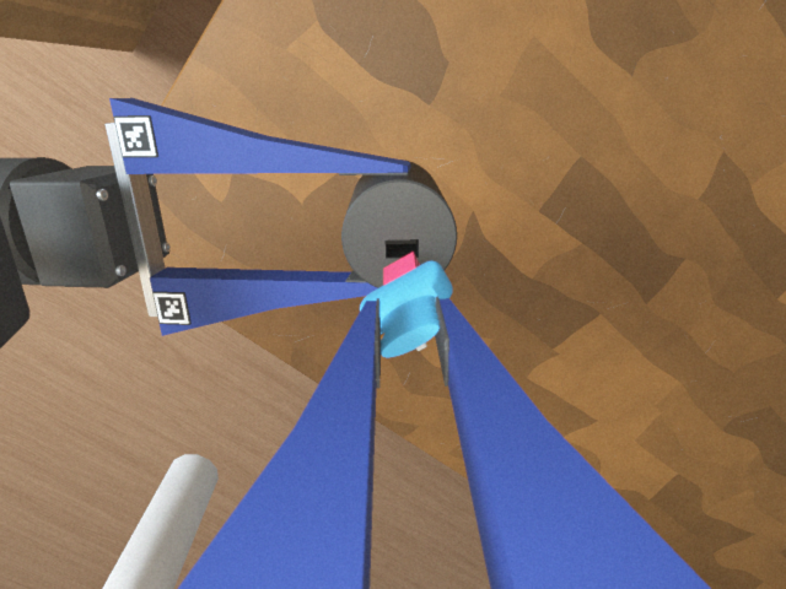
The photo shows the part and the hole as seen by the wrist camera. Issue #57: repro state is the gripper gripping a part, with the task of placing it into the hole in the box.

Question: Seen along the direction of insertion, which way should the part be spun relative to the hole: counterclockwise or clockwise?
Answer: It should be spun clockwise.
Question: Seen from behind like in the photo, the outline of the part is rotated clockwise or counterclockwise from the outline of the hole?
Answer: counterclockwise
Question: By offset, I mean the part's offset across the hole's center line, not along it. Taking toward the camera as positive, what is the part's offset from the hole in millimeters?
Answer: -6.4 mm
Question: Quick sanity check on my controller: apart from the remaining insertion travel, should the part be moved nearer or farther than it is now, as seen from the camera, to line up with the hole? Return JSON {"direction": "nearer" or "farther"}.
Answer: {"direction": "nearer"}
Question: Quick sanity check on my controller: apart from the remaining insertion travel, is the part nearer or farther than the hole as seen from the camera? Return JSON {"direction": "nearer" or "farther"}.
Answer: {"direction": "farther"}
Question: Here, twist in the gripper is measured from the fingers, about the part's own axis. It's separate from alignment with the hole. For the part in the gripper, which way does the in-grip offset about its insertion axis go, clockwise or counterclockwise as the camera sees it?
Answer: counterclockwise
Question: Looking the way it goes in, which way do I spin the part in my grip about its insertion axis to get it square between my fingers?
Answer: Clockwise
